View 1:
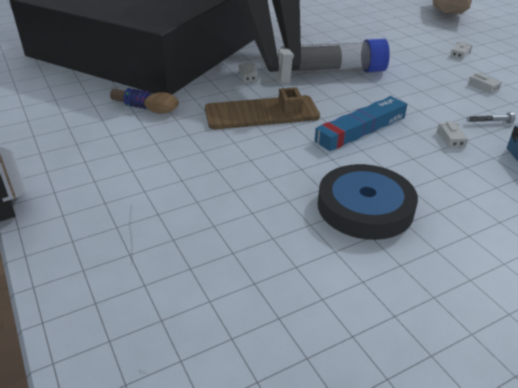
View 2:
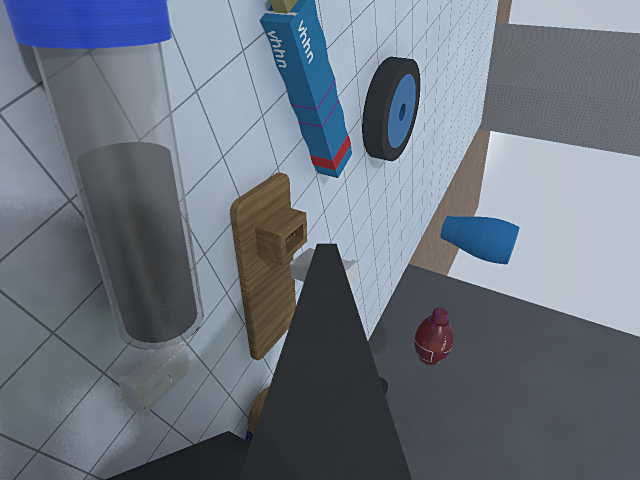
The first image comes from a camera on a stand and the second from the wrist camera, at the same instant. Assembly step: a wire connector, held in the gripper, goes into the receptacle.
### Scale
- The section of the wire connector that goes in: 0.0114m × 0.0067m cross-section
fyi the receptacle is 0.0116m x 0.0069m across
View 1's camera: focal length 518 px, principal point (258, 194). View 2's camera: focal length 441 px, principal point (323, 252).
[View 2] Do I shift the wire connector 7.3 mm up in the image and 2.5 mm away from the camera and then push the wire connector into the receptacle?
Not yet. Tilt the wire connector's tail end 8 deg away from the camera, pivoting on its tip. Then make that move, and push it straight in.
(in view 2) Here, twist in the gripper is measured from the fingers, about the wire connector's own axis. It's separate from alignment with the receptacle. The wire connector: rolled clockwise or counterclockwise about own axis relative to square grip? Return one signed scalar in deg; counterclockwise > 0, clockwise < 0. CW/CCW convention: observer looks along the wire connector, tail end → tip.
0
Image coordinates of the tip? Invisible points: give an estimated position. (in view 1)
(283, 80)
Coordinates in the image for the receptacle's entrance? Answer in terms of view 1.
(290, 93)
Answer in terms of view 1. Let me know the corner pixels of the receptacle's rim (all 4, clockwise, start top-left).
(284, 89), (293, 89), (298, 96), (287, 97)
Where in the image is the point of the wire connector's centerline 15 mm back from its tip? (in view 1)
(285, 58)
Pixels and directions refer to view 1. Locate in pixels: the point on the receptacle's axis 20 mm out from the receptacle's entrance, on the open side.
(292, 65)
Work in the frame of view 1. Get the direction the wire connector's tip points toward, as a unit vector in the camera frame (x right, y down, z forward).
[-0.07, 0.85, 0.52]
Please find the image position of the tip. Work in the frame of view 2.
(300, 262)
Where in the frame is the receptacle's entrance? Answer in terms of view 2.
(294, 238)
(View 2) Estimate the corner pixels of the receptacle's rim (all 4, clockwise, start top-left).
(285, 238), (303, 223), (303, 239), (286, 254)
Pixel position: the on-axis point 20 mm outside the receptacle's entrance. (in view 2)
(343, 254)
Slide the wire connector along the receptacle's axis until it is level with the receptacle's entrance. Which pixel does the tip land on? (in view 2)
(285, 256)
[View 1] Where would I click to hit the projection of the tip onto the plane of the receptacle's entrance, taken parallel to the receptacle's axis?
(283, 89)
